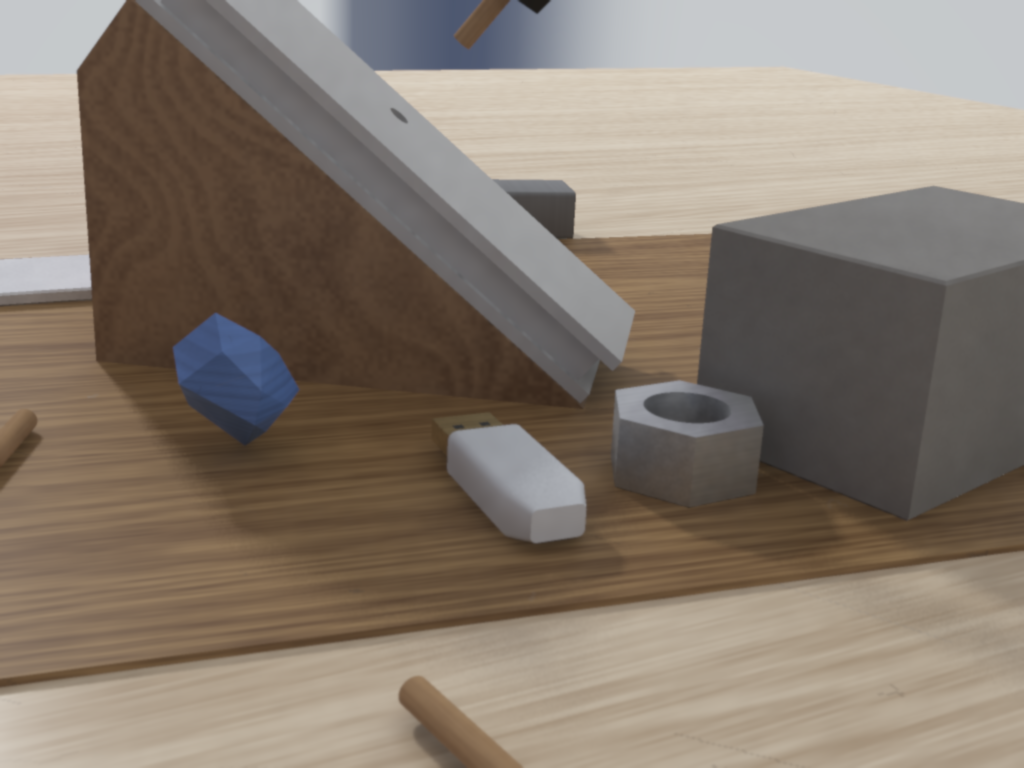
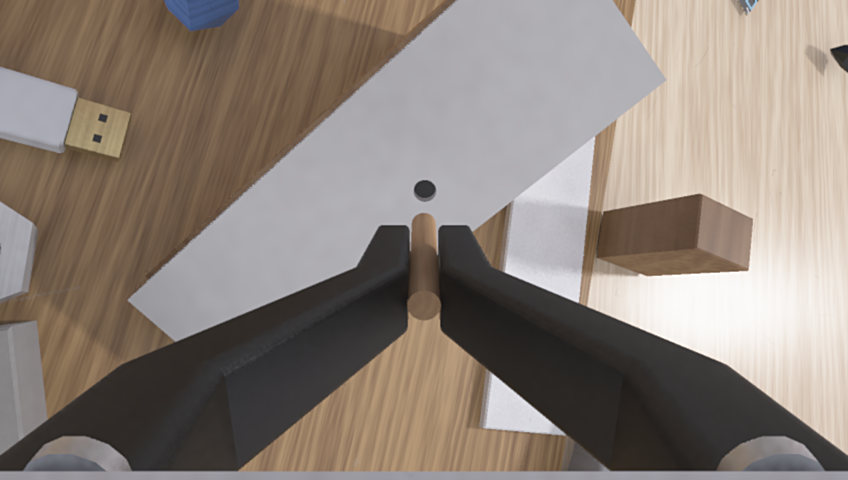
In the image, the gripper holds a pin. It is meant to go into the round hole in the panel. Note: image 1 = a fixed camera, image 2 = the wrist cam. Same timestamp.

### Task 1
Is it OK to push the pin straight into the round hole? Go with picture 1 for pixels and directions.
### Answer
Yes. It's lined up and straight, so push it straight in.
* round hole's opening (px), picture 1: [399, 115]
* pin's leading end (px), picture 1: [461, 42]
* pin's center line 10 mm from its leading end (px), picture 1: [491, 6]
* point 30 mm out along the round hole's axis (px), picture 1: [487, 10]
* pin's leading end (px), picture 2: [423, 224]
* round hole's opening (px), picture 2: [424, 190]
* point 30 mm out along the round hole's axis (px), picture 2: [425, 241]
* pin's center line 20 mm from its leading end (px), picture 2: [423, 269]
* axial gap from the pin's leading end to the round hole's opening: 21.4 mm
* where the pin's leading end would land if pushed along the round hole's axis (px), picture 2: [423, 190]
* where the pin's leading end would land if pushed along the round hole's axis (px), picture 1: [399, 116]
